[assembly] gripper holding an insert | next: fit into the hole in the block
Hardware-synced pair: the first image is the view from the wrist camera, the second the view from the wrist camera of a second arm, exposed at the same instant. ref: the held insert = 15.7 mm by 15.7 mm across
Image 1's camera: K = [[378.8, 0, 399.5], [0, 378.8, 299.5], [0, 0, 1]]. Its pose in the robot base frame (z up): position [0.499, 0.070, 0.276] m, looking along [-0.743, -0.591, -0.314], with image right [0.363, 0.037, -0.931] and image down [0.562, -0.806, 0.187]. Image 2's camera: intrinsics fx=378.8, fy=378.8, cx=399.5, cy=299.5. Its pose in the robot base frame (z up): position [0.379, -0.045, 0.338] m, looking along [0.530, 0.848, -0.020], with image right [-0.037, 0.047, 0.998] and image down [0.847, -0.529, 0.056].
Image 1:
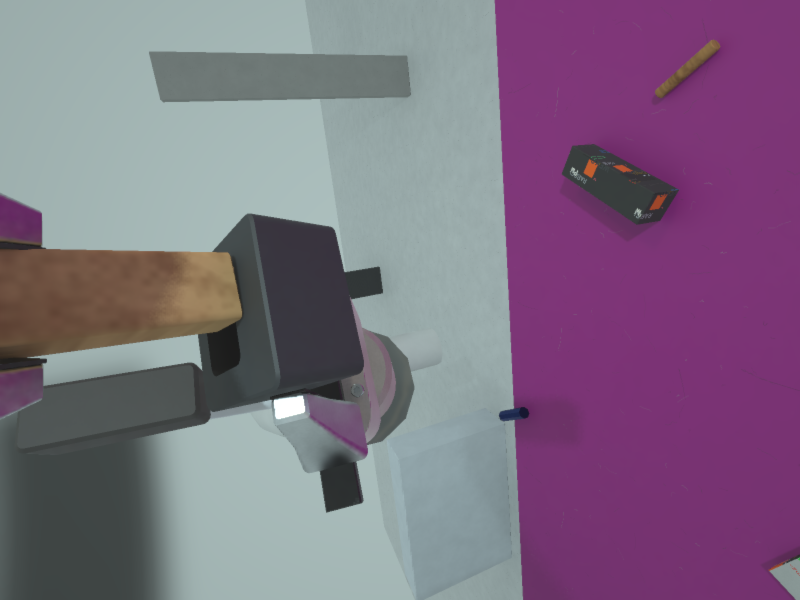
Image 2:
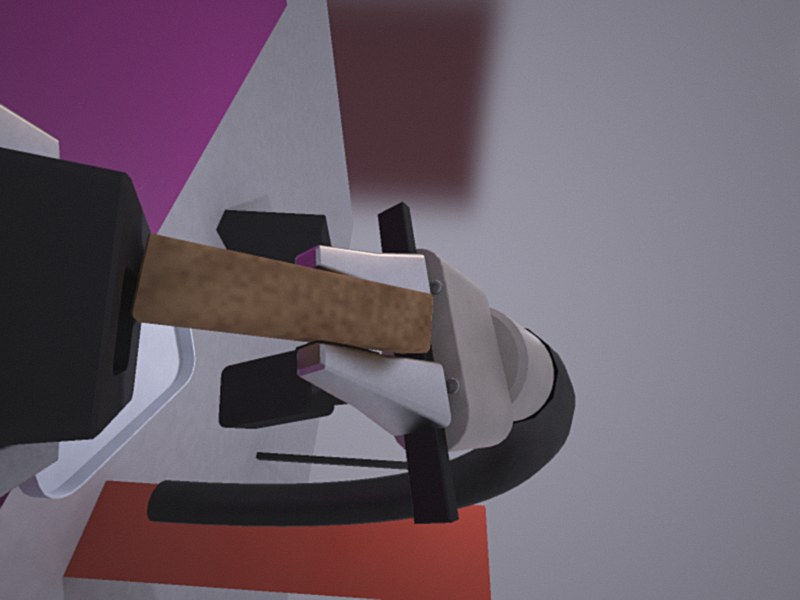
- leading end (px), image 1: x=222, y=293
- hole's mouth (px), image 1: x=221, y=335
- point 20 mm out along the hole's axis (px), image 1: x=121, y=342
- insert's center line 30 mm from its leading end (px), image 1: x=51, y=304
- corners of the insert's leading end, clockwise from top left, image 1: x=203, y=272, x=230, y=250, x=244, y=317, x=215, y=332
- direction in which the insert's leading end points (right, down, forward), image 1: [0.65, -0.08, 0.76]
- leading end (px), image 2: x=142, y=279
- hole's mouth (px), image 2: x=126, y=321
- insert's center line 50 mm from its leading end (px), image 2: x=371, y=317
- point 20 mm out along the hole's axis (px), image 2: x=247, y=327
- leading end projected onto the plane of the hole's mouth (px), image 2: x=136, y=279
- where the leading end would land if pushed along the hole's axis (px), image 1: x=226, y=293

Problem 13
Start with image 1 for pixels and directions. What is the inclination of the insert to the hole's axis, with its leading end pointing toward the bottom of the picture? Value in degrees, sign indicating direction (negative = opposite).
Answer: -4

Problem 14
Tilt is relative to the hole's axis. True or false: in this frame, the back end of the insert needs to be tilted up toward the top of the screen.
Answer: True

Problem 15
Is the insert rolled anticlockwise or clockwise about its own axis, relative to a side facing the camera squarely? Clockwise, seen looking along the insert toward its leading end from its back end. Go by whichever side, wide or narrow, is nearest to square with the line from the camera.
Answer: anticlockwise

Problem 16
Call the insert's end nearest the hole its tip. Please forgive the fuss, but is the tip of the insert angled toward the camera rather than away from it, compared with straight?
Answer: No

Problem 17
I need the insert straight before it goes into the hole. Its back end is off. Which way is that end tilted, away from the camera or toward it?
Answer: Toward the camera.

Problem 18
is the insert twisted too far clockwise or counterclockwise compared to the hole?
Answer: clockwise

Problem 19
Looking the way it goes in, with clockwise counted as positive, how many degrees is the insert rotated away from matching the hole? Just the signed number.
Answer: +3

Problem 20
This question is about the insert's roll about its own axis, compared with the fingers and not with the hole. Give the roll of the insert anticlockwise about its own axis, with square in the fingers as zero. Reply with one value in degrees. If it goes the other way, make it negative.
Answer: 15

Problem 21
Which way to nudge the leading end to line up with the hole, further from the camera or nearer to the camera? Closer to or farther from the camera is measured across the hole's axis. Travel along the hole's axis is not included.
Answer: further

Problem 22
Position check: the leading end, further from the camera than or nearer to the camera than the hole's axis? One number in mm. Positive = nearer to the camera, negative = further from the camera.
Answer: 4

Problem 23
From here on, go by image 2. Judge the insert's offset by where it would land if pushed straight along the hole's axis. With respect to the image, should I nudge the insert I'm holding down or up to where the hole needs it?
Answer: down

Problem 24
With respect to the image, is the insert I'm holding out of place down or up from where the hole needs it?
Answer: up
